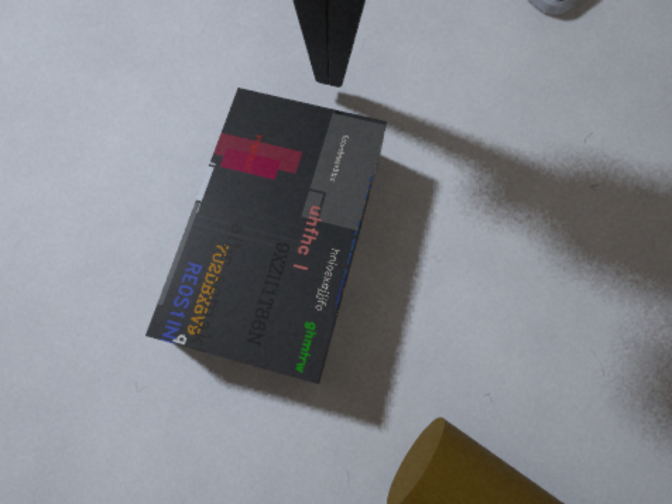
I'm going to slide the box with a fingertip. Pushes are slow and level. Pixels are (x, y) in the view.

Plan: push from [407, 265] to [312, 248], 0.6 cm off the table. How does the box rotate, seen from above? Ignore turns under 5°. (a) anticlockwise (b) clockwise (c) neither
c
